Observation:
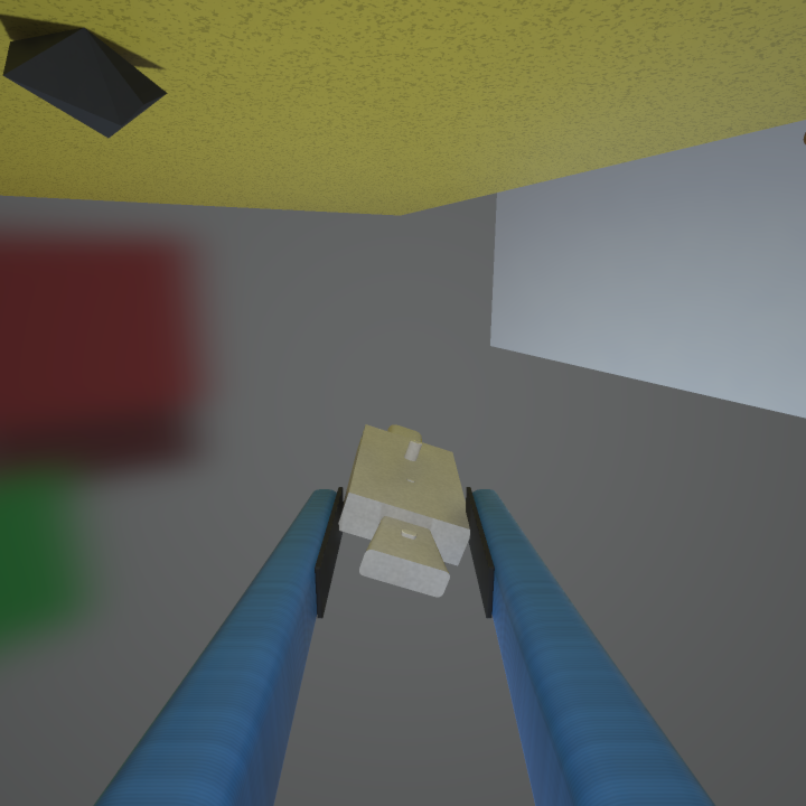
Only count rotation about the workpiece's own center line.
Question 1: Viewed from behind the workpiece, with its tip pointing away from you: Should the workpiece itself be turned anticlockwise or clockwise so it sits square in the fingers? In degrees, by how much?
Anticlockwise, 19°
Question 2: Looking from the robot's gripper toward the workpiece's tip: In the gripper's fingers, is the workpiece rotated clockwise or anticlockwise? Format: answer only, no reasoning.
Clockwise
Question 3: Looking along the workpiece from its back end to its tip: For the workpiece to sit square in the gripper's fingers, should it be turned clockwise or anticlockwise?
Anticlockwise
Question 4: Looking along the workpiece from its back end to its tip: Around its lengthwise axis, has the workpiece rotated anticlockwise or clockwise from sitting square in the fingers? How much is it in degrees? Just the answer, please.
Clockwise, 19°
